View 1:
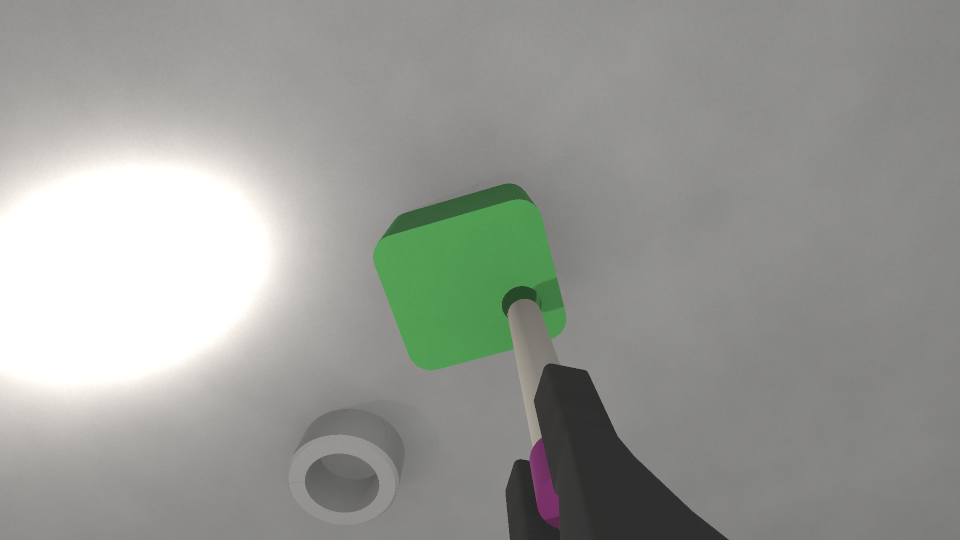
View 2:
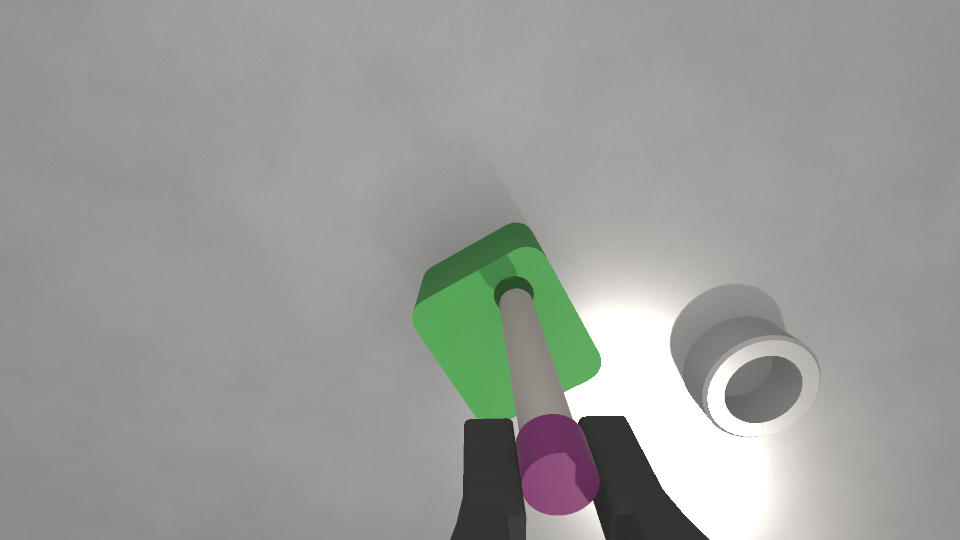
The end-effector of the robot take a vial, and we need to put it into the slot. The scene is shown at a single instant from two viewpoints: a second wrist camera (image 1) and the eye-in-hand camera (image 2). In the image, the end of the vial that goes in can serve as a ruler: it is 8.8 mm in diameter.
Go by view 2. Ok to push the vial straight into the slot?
Yes. It's lined up and straight, so push it straight in.
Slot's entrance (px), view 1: (521, 304)
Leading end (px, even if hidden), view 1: (523, 312)
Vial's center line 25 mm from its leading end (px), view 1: (536, 359)
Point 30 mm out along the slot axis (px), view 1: (536, 358)
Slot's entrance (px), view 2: (513, 295)
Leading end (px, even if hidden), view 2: (515, 302)
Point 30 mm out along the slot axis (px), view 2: (526, 346)
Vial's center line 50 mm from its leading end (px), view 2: (545, 422)
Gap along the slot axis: 5 mm
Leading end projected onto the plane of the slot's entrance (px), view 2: (513, 295)
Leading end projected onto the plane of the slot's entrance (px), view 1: (521, 304)
